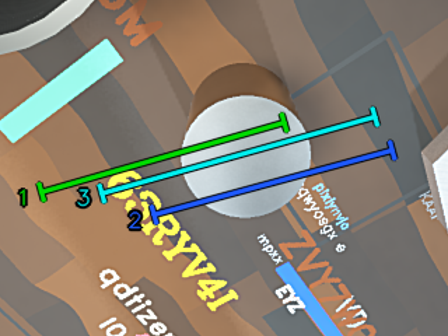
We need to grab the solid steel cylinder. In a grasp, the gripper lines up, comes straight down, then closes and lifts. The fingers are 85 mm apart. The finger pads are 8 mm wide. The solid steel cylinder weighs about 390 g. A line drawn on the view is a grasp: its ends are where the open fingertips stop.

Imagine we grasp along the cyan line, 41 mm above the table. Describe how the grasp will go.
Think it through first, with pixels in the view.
Open fingertips: [101, 193] and [374, 116]
Way in: clear.
The fingers overlap it by 3 mm from their tips.
Width at the pads: 37 mm
Once gripped, the pads press on it head-on.
Weight: about 390 g
Center of mass: [243, 135], 1 mm horizontally from the middle of where it's gripped
The pads can hold that.
Answer: It's held firmly, and lifts cleanly.
